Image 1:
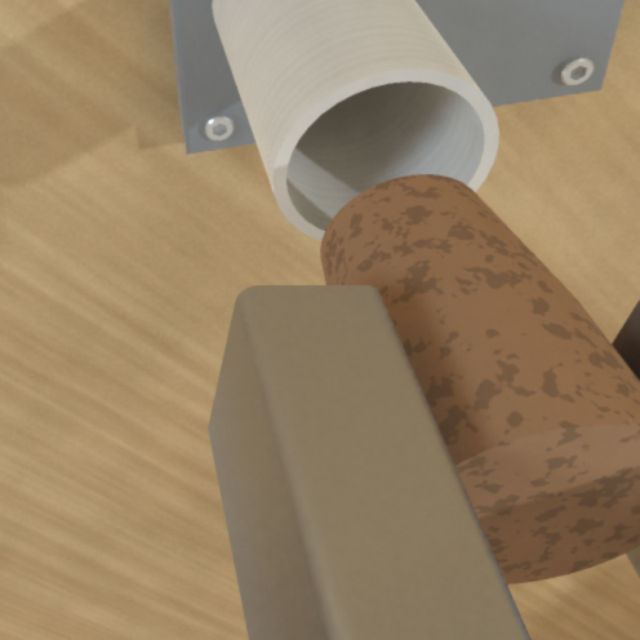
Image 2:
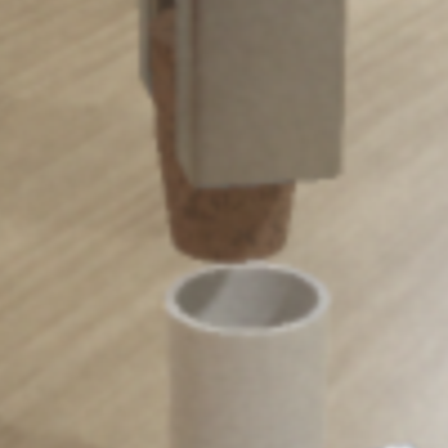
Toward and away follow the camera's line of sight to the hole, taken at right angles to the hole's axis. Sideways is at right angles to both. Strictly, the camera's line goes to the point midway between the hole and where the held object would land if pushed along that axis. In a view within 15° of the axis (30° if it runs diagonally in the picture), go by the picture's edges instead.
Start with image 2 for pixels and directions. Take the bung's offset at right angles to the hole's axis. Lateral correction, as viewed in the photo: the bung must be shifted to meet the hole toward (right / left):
Right
